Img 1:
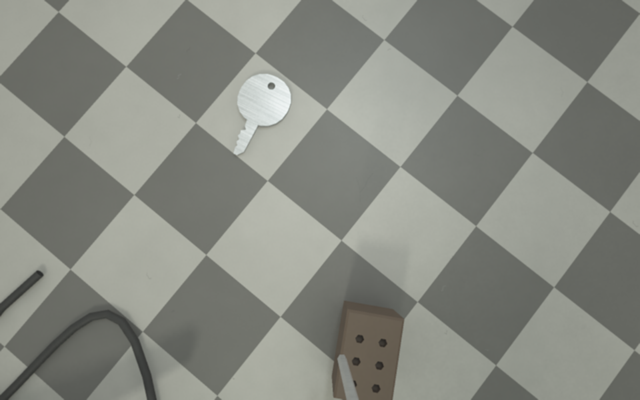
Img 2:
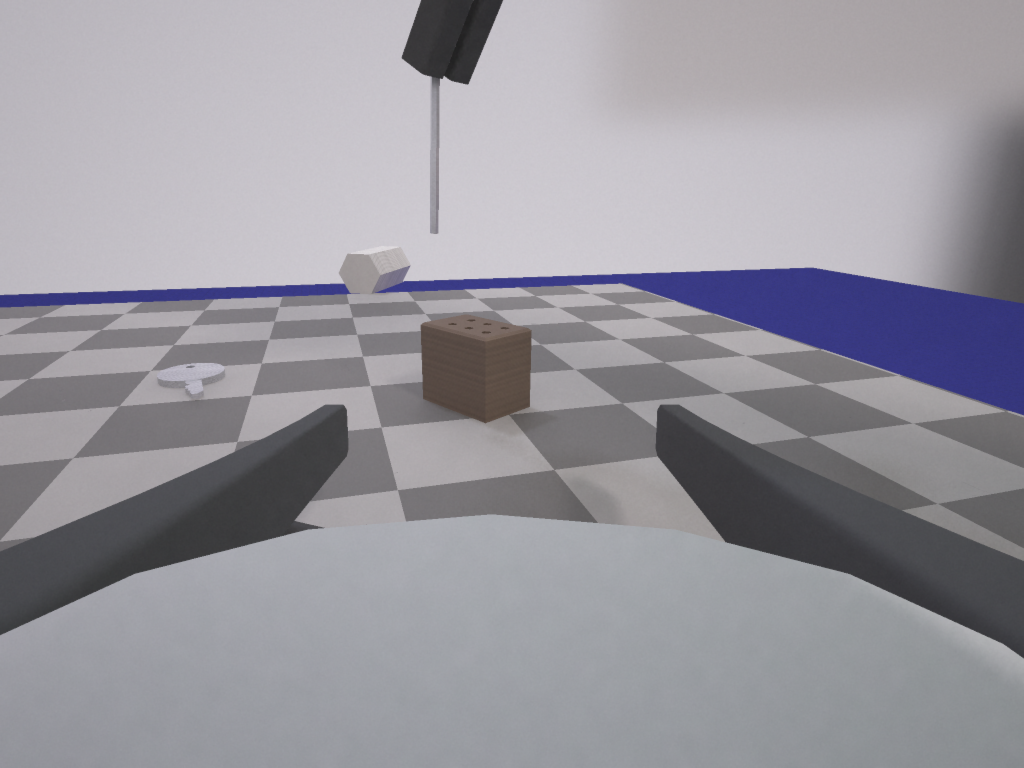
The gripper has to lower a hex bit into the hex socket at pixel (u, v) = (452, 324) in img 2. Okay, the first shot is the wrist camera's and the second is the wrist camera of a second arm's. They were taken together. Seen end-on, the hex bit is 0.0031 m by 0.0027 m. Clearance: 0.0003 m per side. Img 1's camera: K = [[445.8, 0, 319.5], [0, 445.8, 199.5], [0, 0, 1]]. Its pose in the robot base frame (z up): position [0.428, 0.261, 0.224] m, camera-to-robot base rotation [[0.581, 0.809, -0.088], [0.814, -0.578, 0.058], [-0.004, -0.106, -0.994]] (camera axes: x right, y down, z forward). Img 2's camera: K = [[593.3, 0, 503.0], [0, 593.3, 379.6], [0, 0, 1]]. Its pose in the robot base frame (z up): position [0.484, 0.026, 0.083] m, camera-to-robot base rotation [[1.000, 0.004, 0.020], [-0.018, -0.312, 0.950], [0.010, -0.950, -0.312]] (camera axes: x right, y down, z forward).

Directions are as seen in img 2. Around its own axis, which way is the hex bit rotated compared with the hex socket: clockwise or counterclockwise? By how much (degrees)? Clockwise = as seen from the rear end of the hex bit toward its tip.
Hard to tell from this view: probably between 15 deg clockwise and 17 deg counterclockwise. A closer look or another angle would help.

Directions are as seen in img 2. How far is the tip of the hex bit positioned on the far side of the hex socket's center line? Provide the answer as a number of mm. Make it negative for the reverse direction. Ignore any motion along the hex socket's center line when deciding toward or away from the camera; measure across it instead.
-7

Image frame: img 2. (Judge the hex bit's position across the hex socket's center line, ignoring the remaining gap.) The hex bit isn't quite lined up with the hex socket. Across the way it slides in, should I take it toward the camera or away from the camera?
away

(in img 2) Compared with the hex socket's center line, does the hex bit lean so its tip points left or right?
left

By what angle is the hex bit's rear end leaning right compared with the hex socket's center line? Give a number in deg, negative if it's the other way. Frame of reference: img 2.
2

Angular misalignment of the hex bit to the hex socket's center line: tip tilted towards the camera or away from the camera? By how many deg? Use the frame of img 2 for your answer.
0 deg
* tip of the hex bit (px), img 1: [341, 358]
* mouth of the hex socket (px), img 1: [359, 338]
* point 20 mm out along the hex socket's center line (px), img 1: [364, 349]
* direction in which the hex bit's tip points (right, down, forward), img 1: [-0.02, 0.09, 1.00]
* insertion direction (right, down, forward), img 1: [0.00, 0.11, 0.99]
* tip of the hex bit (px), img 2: [434, 233]
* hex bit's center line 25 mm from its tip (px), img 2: [434, 159]
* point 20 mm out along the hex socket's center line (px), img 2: [451, 272]
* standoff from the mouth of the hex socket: 35 mm
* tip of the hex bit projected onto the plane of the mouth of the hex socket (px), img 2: [436, 328]
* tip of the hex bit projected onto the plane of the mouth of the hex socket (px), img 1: [338, 338]

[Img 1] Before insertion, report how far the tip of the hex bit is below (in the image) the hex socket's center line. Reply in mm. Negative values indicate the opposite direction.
0
